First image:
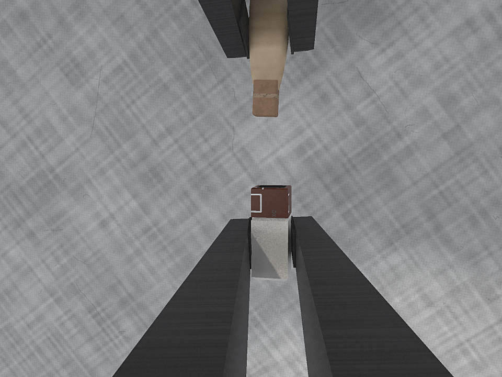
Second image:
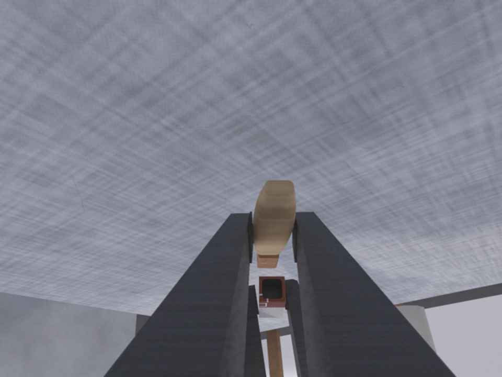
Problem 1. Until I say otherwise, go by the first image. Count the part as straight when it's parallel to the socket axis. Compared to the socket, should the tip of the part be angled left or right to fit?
Right.

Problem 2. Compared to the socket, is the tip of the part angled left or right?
Left.

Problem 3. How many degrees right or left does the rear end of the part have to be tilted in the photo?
3° left.

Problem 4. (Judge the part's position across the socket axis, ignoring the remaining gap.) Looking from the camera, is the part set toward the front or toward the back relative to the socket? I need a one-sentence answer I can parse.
It is set toward the back.

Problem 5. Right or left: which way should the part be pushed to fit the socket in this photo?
It should be pushed to the right.
